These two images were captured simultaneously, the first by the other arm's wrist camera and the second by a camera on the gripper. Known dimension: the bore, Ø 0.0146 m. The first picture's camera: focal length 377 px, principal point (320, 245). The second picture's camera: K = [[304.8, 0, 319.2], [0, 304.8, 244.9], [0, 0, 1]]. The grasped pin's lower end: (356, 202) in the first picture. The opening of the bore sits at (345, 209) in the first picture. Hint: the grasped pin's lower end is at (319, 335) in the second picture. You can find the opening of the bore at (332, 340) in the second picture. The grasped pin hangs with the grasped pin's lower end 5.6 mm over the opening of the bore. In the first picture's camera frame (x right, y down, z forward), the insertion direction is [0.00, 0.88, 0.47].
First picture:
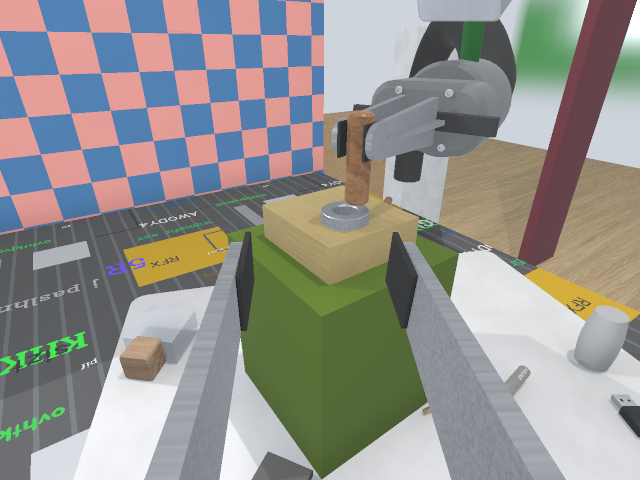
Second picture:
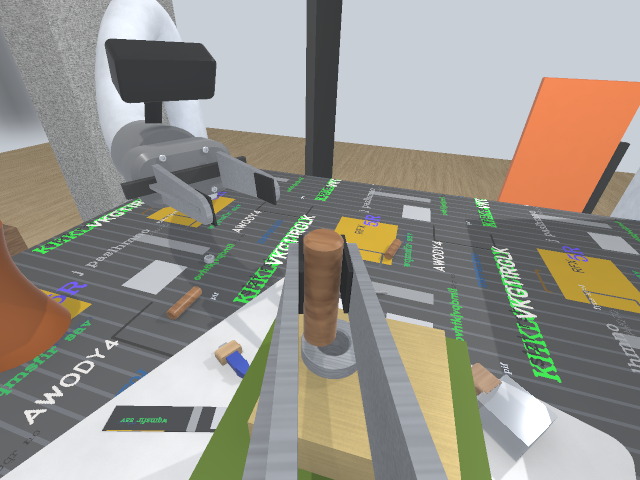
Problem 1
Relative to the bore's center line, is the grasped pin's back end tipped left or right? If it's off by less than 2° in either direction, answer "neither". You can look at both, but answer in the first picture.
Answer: neither
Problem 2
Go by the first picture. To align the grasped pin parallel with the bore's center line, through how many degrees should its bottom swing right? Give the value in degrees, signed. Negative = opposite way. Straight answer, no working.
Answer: 1
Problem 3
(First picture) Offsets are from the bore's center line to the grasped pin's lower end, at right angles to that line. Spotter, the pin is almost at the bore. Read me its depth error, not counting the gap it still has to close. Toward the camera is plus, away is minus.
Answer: +2 mm
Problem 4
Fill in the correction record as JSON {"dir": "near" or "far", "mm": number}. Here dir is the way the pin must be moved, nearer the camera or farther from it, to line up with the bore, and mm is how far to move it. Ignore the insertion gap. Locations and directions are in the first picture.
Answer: {"dir": "far", "mm": 2}
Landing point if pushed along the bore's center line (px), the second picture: (319, 344)
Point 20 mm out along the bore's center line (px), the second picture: (335, 306)
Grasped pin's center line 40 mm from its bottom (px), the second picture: (322, 257)
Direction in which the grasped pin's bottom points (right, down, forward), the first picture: [-0.01, 0.89, 0.46]
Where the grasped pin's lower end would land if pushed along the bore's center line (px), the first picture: (355, 211)
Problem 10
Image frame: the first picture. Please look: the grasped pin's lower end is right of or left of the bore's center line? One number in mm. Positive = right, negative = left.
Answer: 6
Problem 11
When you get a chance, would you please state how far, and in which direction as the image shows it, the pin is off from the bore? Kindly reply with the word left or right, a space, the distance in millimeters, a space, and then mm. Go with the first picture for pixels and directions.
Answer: right 6 mm
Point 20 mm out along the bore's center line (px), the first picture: (346, 176)
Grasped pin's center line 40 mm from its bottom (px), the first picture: (360, 129)
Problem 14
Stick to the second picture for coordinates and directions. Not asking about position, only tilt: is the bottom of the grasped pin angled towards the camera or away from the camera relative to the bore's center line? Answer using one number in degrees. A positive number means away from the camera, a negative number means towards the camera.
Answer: 1
